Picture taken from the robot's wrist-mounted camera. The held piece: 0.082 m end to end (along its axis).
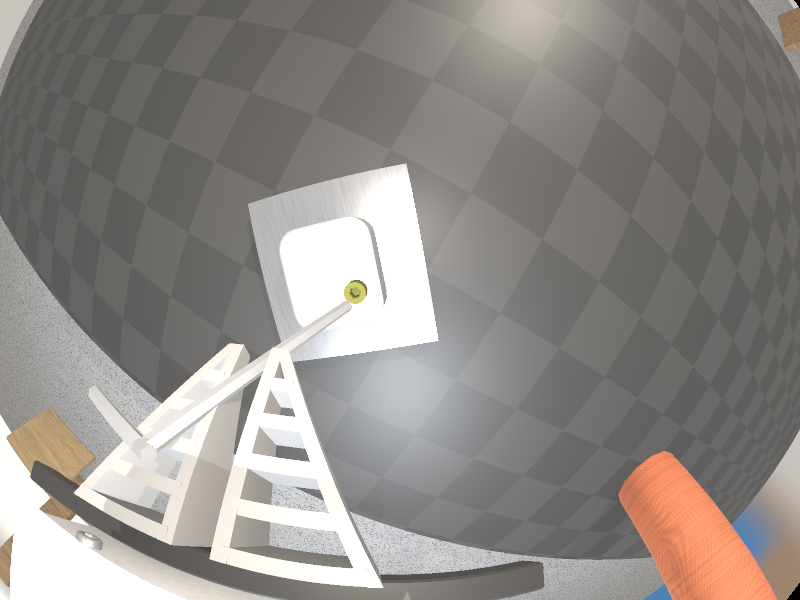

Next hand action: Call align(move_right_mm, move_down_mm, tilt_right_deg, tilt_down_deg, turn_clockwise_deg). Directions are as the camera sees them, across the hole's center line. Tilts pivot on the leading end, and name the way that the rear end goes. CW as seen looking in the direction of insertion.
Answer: align(-0.9, -0.3, 17, -5, -14)
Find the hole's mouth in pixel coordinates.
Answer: x=354, y=293
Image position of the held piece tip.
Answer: x=348, y=305
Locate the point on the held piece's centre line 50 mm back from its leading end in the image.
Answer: x=246, y=375
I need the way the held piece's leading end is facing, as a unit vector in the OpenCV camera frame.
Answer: [0.35, -0.29, 0.89]
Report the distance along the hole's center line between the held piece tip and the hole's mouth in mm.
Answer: 19 mm
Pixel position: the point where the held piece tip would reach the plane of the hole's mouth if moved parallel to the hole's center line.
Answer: x=356, y=293
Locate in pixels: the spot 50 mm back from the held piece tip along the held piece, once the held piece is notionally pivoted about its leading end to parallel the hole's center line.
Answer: x=301, y=368
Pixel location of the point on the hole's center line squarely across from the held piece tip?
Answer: x=345, y=304
